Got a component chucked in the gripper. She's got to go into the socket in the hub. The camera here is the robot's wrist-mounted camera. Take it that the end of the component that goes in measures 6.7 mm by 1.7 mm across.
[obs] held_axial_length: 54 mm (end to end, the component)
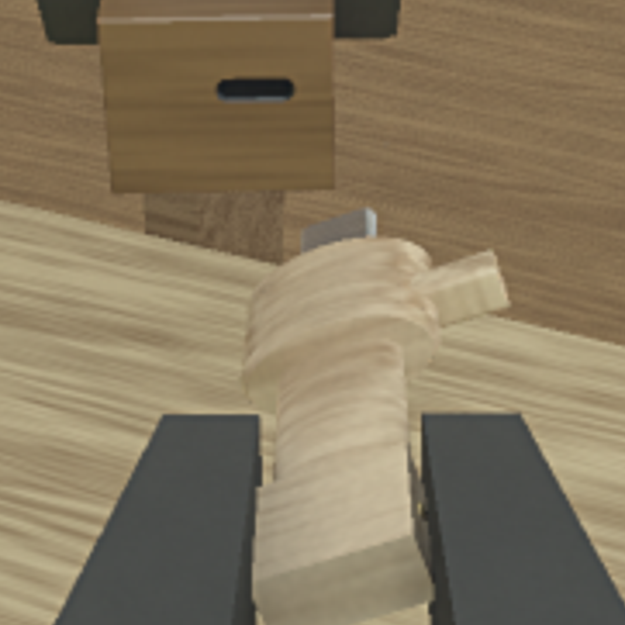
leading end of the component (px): (338,225)
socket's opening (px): (255,89)
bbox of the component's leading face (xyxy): [299, 204, 378, 245]
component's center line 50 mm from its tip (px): (342,549)
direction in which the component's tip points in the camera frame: [0.02, -0.36, 0.93]
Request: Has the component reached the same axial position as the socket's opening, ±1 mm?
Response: no
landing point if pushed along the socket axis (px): (334,123)
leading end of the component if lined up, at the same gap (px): (251,189)
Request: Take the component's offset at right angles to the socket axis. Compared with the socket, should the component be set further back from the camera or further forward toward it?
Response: Further forward
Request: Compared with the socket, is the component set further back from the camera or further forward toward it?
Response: Further back
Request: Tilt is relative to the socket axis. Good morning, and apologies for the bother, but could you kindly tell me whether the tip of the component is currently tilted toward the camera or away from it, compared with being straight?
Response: Away
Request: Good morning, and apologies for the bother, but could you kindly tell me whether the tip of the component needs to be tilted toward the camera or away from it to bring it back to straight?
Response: Toward
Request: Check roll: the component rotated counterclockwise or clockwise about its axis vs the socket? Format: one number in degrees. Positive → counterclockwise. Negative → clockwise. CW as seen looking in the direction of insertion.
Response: +19
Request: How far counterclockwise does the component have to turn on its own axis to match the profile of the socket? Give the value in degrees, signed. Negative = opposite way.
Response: -19
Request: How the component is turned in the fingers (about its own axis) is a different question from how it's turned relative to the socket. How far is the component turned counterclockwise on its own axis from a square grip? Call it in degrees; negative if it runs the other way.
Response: +19
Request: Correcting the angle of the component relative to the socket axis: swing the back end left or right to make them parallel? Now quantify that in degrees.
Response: right, 1 deg
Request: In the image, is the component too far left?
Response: No
